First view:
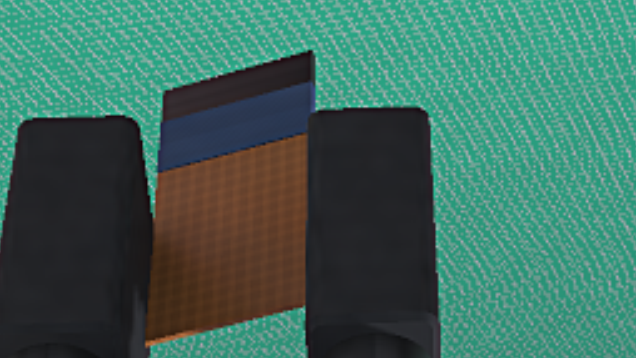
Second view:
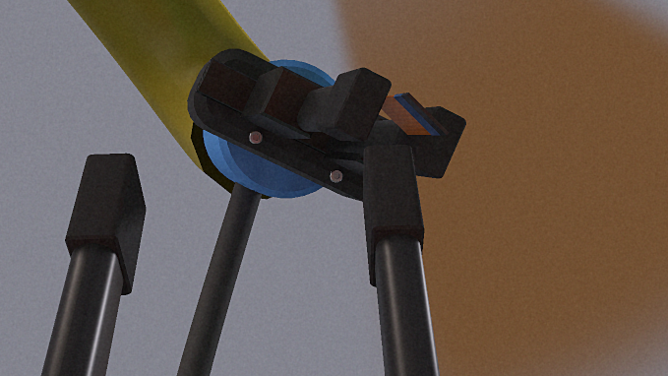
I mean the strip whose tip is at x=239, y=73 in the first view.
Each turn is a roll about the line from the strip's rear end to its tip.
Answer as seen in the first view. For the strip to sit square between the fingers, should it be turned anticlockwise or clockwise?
clockwise

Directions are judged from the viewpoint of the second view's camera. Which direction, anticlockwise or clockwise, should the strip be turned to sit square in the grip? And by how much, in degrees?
18° anticlockwise

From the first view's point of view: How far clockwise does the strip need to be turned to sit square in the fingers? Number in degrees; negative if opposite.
18

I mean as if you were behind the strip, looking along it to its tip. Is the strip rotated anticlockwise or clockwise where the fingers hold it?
anticlockwise
